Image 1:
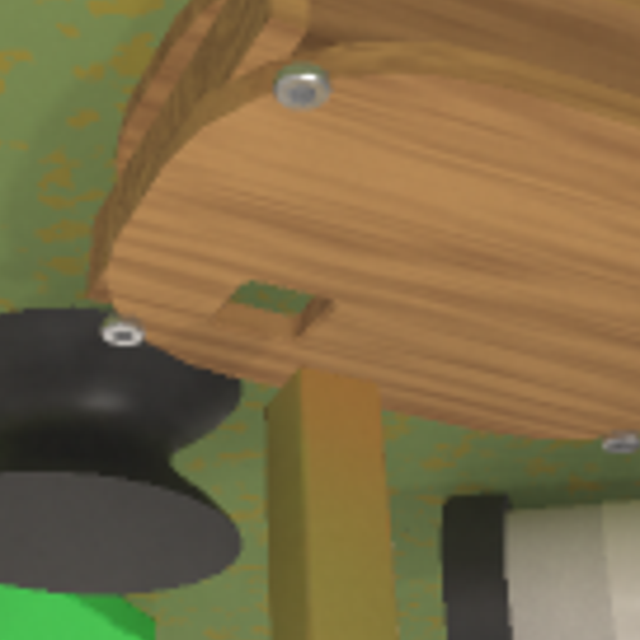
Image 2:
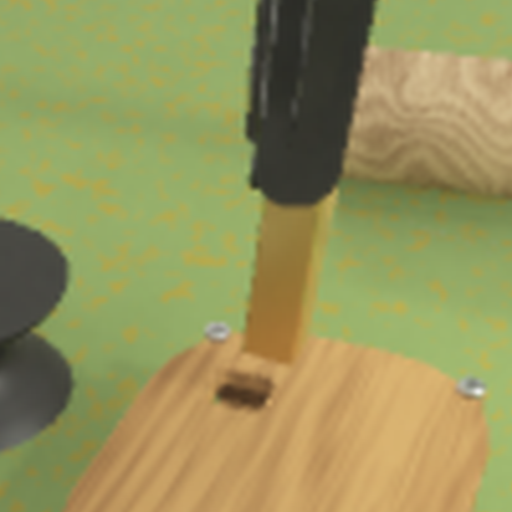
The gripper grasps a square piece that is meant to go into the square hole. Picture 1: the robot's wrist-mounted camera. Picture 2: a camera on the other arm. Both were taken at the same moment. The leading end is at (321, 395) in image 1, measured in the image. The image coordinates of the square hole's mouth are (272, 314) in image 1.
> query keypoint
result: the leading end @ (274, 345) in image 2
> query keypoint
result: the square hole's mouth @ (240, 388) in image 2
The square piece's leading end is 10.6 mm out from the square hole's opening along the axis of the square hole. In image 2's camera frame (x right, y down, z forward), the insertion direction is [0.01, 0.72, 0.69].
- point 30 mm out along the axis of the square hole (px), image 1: (266, 626)
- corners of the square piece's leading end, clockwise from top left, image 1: (299, 364), (381, 382), (341, 424), (261, 407)
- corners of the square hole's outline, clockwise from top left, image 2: (222, 366), (278, 378), (258, 412), (201, 398)
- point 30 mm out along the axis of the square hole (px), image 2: (248, 205)
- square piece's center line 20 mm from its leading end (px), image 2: (296, 220)
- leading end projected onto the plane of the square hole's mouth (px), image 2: (270, 405)
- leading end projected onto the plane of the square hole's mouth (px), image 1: (320, 292)
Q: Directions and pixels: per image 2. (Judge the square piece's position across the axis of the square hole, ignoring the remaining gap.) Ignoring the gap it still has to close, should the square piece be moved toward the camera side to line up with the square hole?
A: No
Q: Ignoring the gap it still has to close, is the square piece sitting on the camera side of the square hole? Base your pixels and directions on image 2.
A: Yes
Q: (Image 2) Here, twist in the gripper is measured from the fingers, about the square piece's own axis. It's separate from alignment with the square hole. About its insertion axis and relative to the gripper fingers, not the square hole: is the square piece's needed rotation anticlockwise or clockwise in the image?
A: anticlockwise
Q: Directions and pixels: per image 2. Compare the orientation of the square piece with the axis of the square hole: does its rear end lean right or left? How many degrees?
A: right, 5°
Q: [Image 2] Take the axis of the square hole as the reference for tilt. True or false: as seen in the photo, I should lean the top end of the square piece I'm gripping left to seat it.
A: True
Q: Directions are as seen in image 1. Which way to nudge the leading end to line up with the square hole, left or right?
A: left
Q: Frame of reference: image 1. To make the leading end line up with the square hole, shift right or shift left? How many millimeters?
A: left, 4.5 mm
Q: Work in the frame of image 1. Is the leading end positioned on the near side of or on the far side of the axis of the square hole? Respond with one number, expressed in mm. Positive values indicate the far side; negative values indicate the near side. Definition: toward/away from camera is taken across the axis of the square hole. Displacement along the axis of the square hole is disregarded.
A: -4.1
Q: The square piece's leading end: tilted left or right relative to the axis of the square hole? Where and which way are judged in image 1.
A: left
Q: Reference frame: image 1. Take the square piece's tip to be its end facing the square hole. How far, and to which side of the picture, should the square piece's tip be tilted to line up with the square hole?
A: 2° to the right
